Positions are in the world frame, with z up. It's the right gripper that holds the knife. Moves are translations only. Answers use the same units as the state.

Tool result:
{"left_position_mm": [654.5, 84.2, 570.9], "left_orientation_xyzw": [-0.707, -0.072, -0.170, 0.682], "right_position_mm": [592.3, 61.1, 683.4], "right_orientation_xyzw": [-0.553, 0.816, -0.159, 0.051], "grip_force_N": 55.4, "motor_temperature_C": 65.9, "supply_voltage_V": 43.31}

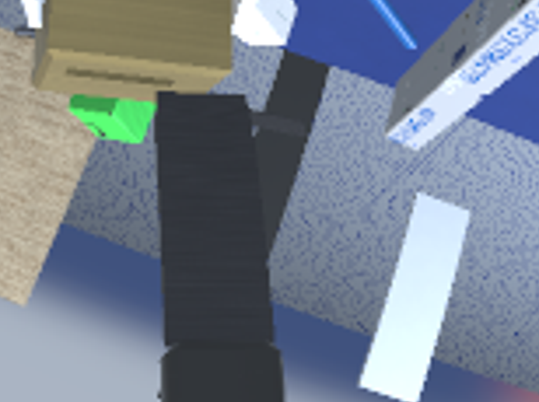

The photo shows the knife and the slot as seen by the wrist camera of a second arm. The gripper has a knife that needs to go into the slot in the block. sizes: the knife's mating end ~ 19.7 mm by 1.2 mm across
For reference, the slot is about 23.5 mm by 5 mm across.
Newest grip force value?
55.4 N

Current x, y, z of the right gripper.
[592.3, 61.1, 683.4]
